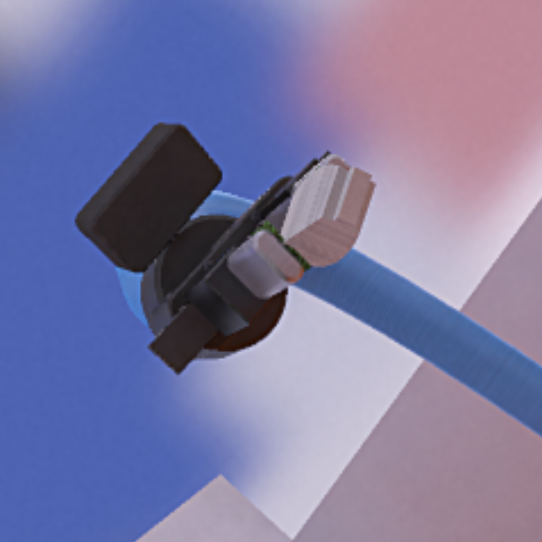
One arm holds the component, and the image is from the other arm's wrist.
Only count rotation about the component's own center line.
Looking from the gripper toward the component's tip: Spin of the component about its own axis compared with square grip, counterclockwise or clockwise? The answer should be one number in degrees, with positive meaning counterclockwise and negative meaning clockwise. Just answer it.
-22.7

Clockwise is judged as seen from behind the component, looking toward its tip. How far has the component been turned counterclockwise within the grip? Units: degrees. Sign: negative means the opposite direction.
-22.7

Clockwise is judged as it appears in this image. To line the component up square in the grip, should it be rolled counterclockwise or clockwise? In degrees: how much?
22.7° clockwise

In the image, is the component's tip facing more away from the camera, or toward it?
Toward
